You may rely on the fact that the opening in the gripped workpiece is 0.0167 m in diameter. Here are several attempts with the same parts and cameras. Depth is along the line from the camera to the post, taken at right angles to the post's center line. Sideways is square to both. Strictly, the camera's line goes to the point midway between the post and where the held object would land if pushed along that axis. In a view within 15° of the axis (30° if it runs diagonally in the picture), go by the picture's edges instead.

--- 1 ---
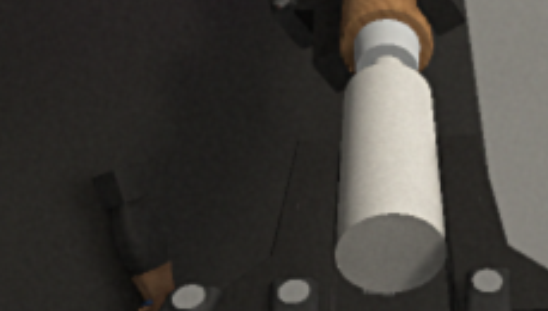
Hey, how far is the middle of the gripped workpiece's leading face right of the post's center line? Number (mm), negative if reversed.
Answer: 0.0
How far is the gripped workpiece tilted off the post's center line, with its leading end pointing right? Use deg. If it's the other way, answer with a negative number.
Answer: 0
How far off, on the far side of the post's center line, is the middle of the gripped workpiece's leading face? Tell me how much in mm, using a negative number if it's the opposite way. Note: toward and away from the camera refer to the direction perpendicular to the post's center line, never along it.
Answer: 0.0

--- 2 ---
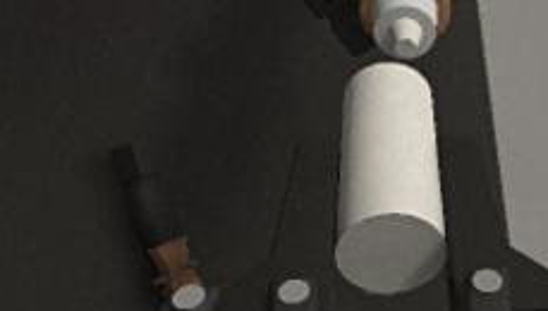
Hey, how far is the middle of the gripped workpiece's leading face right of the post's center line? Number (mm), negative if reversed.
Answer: -4.1
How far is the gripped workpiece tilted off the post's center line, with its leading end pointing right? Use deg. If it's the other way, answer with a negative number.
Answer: -1
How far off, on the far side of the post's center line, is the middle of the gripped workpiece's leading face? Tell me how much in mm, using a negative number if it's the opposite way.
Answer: 6.6

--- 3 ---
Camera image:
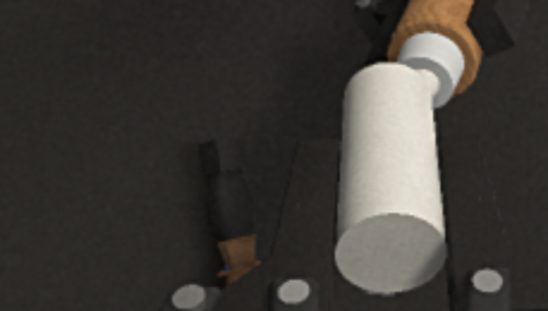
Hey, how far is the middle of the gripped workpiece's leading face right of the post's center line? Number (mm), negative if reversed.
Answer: -5.8
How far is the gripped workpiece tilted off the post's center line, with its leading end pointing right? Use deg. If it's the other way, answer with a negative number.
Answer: -15

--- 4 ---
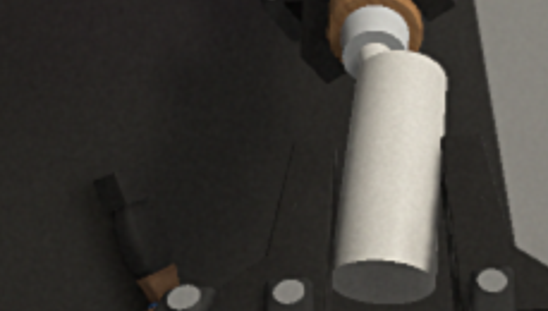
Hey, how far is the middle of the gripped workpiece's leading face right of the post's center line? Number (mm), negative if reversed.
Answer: 5.8
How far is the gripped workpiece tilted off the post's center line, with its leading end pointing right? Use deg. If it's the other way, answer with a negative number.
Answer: 6
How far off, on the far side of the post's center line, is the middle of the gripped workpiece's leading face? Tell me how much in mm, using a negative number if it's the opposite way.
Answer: -1.0

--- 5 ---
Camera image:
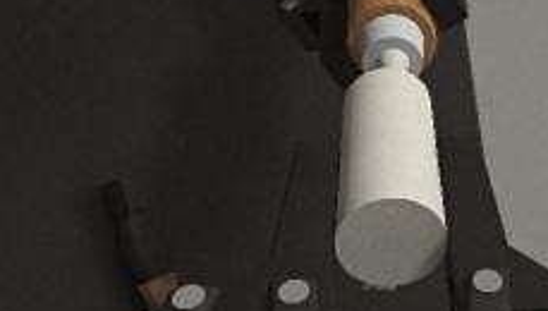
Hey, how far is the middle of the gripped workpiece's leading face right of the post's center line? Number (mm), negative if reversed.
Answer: -1.4
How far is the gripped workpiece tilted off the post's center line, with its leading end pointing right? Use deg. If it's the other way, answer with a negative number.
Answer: 0
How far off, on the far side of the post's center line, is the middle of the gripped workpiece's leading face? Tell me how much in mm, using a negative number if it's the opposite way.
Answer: 1.3
